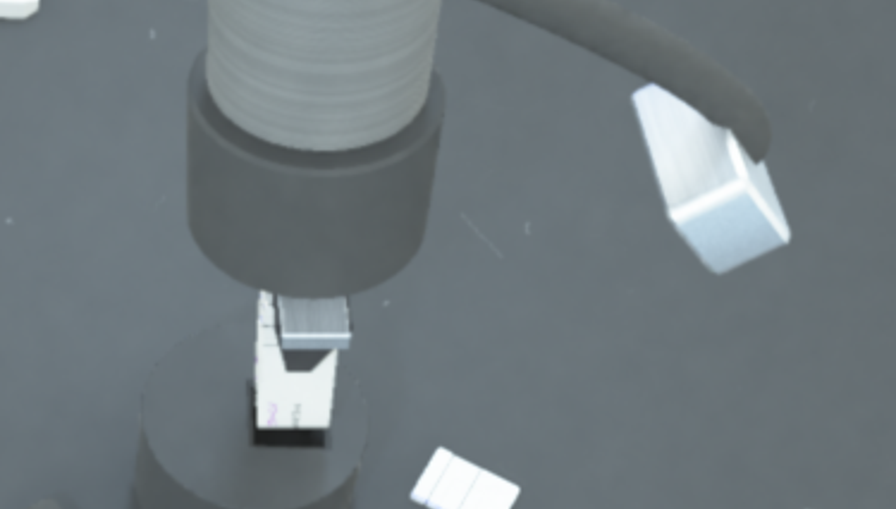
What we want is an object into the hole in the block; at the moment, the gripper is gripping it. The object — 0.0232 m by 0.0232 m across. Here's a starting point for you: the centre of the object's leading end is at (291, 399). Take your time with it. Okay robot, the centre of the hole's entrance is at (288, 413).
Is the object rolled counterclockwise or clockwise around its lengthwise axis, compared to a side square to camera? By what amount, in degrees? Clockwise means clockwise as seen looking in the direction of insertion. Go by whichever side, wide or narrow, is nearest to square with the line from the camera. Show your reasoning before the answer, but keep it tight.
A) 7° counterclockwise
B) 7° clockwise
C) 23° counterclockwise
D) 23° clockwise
Across its tip, its midline runs from (257, 399) to (325, 399)
Square to the camera, that would run from (257, 396) to (326, 402)
So it's rolled about 7° counterclockwise
Final answer: A
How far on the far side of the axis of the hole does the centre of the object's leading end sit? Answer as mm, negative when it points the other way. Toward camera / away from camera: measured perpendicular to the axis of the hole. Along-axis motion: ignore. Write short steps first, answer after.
Tip at (291, 399), hole at (288, 413)
Gap along the axis ≈ 8.5 mm
Pushed straight in, it lands at (288, 413)
Its miss has a component of 0.2 px away from the camera
Scale that way ≈ 2.39 px/mm
Offset = 0.2 / 2.39 = 0.1 mm
Final answer: 0.1
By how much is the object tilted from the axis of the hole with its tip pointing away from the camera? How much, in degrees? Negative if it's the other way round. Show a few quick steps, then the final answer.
Tip at (291, 399)
10 mm back along its center line: (293, 380)
If it were straight, that would be at (295, 381)
The difference has a component of 0.9 px away from the camera
At about 2.41 px/mm, that's 0.9 / 2.41 = 0.4 mm
Its top leans asin(0.4 / 10) = 2° that way, so its tip points towards the camera
Final answer: -2
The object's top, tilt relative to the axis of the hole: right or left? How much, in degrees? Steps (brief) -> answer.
Tip at (291, 399)
10 mm back along its center line: (293, 380)
If it were straight, that would be at (295, 381)
The difference has a component of 2.4 px left
At about 3.03 px/mm, that's 2.4 / 3.03 = 0.8 mm
Its top leans asin(0.8 / 10) = 5° that way, so its tip points right
Final answer: left, 5°
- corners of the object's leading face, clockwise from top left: (255, 372), (323, 372), (328, 426), (258, 426)
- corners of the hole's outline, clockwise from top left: (251, 383), (321, 386), (326, 445), (254, 442)
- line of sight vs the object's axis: 39°
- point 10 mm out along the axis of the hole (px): (292, 396)
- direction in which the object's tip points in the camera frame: [-0.01, 0.69, 0.72]
